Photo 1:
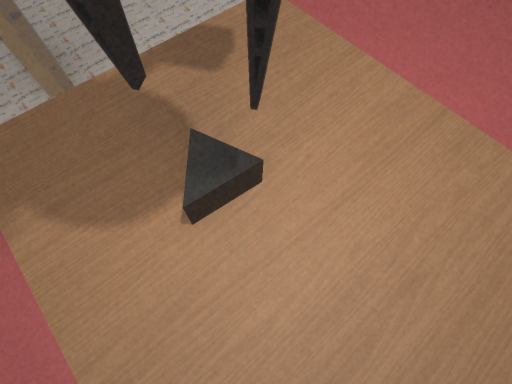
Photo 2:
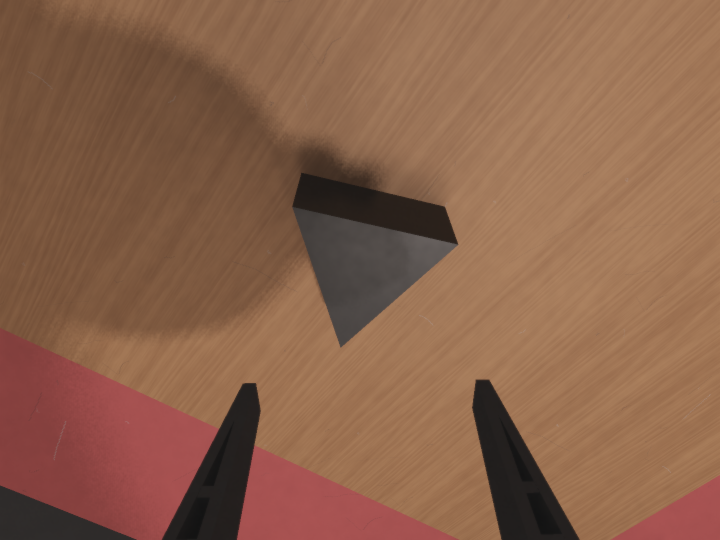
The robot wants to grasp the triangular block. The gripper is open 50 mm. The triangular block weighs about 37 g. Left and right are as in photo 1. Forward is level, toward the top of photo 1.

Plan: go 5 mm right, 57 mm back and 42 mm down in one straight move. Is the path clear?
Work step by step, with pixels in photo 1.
Path of the gripper's tip: (196, 92) to (212, 244)
Height above the table: 87 mm to 45 mm
Nothing is in the way.
Answer: Yes
